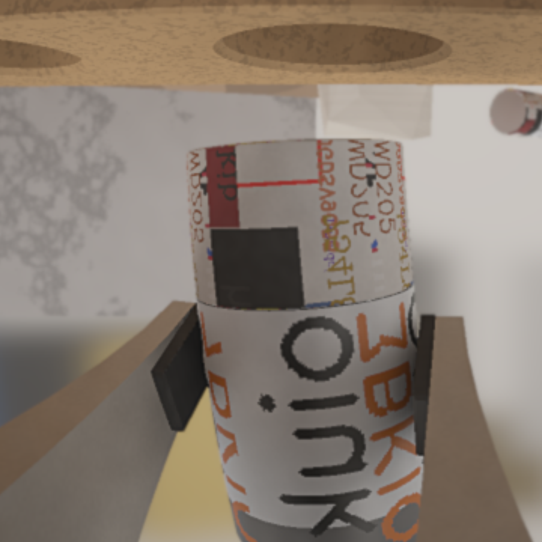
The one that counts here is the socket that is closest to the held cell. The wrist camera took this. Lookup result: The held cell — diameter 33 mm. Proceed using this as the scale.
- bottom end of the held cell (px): [294, 148]
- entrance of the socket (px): [332, 53]
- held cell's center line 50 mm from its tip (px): [326, 461]
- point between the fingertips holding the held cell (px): [315, 338]
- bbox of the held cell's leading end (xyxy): [187, 136, 402, 157]
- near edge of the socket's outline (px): [337, 26]
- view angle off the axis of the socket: 78 degrees
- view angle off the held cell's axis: 85 degrees
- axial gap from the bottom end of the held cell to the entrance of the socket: 14.5 mm
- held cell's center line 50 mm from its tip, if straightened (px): [309, 456]
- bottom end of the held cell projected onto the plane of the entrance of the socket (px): [296, 54]
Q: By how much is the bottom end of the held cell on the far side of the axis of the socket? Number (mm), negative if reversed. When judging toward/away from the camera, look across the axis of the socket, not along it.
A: +1.5
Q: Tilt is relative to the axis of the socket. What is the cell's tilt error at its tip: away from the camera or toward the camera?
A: The tip is off by 2° away from the camera.
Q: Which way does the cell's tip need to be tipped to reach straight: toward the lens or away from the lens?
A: Toward the lens, by 2°.
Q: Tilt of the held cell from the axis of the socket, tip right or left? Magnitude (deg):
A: left, 3 degrees
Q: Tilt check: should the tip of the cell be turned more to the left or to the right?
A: right
